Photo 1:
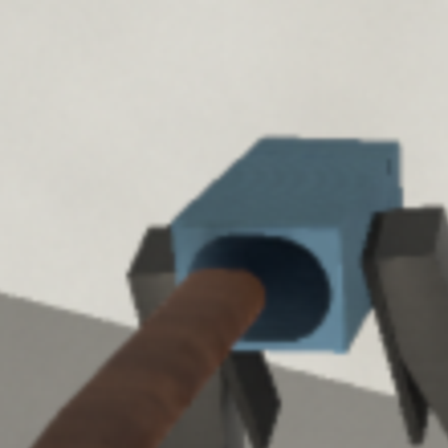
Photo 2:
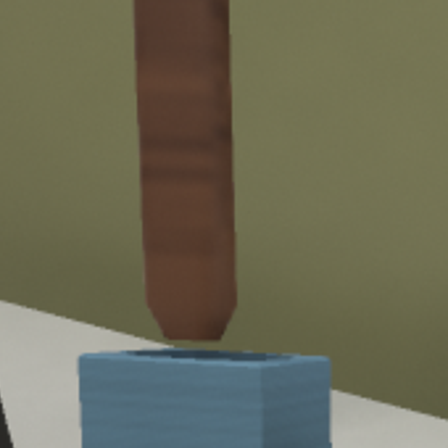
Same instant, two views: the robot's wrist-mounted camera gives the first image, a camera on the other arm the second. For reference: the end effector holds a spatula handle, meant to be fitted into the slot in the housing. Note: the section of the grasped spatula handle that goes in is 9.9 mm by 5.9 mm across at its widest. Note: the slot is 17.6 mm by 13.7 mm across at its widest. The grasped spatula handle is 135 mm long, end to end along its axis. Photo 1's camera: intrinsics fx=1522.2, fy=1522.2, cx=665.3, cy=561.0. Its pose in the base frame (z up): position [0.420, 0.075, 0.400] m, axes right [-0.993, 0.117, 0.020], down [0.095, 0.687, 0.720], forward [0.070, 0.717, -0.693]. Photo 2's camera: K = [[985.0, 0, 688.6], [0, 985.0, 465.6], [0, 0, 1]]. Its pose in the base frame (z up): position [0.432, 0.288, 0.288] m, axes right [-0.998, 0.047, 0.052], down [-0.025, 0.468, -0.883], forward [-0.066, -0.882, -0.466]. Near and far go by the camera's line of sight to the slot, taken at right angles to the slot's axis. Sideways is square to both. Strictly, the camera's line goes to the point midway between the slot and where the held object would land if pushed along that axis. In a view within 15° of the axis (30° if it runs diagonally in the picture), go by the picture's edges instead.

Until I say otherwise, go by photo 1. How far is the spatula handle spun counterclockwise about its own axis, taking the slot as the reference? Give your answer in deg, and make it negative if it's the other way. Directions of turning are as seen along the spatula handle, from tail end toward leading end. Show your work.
Across its leading end, its midline runs from (208, 283) to (256, 284)
Matched to the slot, that would run from (208, 283) to (256, 284)
So it's rolled about 0°
Final answer: 0

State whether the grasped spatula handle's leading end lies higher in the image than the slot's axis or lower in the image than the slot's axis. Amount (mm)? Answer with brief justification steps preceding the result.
Leading end at (232, 284), slot at (259, 289)
Gap along the axis ≈ 1.6 mm
Pushed straight in, it lands at (235, 280)
Its miss has a component of 9.1 px toward the top of the picture
Scale that way ≈ 7.95 px/mm
Offset = 9.1 / 7.95 = 1.1 mm
Final answer: Higher, 1.1 mm

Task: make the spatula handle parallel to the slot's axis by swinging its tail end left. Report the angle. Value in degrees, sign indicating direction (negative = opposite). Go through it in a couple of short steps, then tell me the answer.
Leading end at (232, 284)
30 mm back along its center line: (158, 371)
If it were straight, that would be at (159, 370)
The difference has a component of 0.7 px left
At about 9.55 px/mm, that's 0.7 / 9.55 = 0.1 mm
Its tail end leans asin(0.1 / 30) = 0° that way
Final answer: 0

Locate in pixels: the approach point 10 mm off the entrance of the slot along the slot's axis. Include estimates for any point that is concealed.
(239, 315)

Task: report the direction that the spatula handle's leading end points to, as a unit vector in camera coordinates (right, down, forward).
[0.01, -0.46, 0.89]

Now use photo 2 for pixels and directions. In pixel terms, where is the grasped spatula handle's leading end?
(192, 339)

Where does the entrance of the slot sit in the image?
(212, 355)

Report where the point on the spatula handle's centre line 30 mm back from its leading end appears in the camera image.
(183, 64)

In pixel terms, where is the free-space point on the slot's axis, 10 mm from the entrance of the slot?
(209, 265)

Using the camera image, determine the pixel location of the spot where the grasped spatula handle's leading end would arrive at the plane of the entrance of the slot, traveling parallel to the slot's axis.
(193, 353)

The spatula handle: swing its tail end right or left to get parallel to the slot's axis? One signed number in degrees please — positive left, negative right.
0

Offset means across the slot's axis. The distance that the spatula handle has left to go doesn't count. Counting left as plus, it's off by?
1.9 mm

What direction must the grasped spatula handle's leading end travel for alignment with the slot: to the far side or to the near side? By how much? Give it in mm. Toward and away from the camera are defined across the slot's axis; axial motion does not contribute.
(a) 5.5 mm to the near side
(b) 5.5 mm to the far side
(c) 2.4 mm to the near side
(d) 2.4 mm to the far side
c

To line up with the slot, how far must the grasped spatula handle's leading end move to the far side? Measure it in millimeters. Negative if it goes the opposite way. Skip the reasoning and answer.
-2.4
